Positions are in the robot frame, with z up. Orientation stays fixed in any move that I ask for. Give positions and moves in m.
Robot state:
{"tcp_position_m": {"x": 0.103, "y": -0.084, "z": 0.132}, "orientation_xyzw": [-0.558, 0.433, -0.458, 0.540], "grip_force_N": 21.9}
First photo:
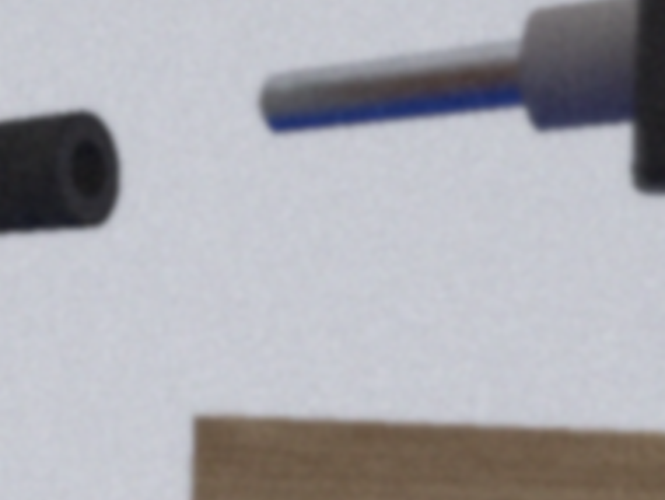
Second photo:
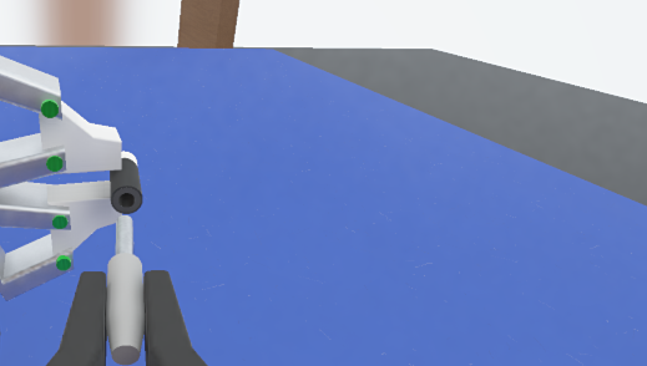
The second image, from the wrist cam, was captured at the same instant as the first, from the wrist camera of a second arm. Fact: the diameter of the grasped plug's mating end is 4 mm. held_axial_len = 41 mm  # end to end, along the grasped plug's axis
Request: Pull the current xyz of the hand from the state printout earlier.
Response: {"x": 0.103, "y": -0.084, "z": 0.132}
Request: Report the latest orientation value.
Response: [-0.558, 0.433, -0.458, 0.540]
